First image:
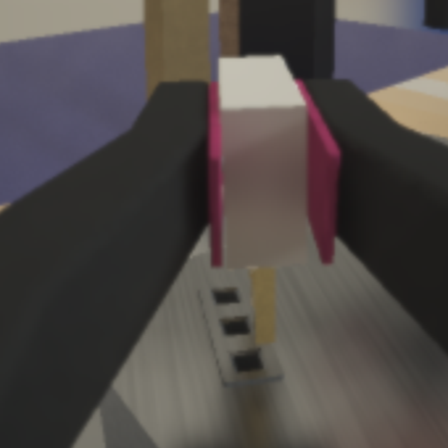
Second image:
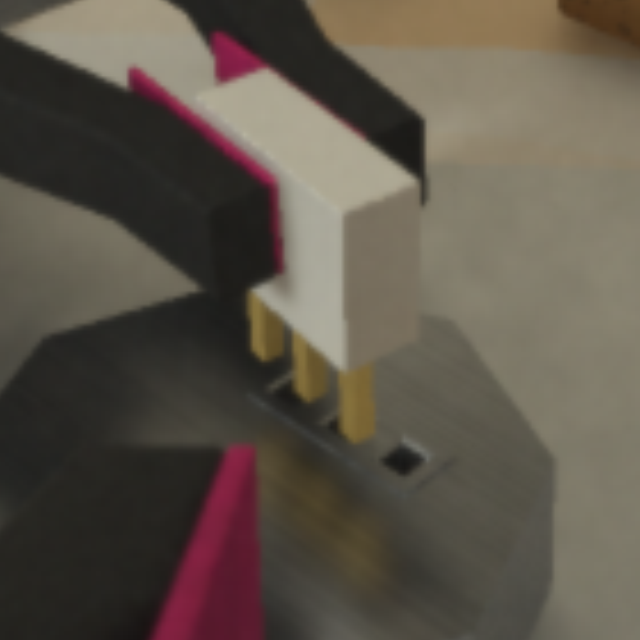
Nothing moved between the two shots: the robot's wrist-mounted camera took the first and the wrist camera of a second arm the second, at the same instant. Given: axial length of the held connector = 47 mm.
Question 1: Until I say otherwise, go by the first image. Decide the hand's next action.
Tilt the held connector's rear end 2° to the right, pivoting on its tip. Turn it 9° anticlockwise, as seen from its rear end. Move the held connector 0.49 cm to the left and 0.20 cm away from the viewer. Then guide it straight in.
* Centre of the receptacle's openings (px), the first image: (236, 325)
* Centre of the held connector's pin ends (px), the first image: (261, 303)
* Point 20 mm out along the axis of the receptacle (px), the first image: (237, 244)
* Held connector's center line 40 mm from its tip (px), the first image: (256, 115)
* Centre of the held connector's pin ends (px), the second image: (311, 391)
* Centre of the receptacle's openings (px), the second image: (347, 421)
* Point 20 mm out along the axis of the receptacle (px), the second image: (340, 322)
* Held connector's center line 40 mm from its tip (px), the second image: (303, 177)
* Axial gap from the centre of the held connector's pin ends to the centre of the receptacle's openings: 0.73 cm
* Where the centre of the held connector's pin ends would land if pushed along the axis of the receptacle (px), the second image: (314, 426)
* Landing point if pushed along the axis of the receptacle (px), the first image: (260, 331)
